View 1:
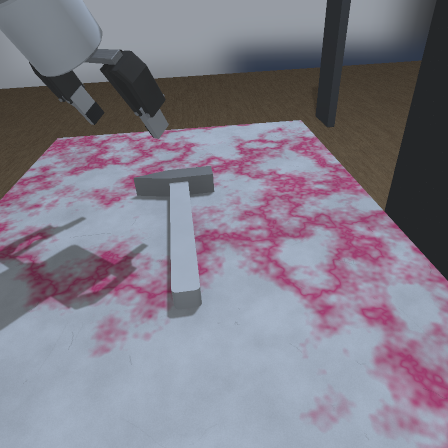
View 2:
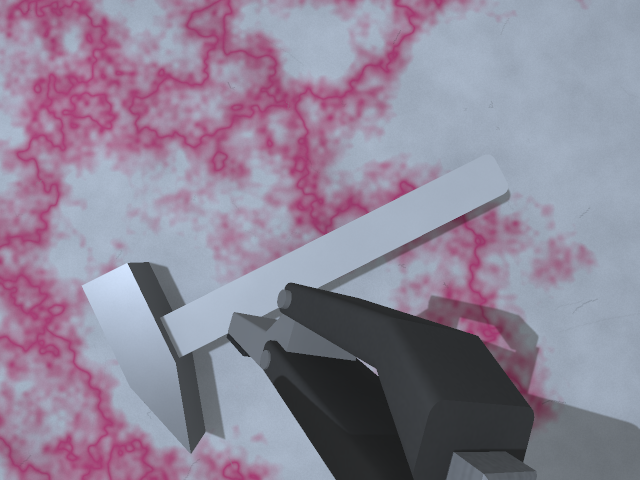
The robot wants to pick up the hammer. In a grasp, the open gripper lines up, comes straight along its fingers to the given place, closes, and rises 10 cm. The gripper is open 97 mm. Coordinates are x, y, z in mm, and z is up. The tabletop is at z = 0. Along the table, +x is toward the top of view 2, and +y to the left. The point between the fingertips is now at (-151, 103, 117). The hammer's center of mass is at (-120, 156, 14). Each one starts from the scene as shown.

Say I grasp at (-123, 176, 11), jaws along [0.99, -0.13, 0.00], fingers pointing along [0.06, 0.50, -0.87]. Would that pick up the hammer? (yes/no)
yes

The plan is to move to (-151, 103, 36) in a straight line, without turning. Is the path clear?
Yes.
